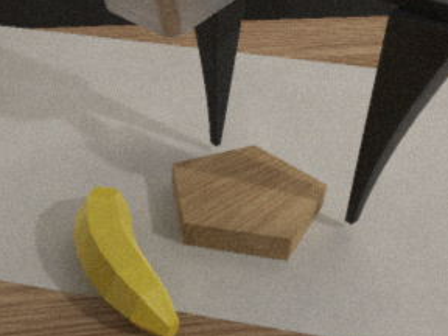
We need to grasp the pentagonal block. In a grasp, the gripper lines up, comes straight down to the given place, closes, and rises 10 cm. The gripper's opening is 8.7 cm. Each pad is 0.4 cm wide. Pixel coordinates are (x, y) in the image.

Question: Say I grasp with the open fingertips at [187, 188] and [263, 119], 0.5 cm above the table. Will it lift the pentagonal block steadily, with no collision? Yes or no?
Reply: No
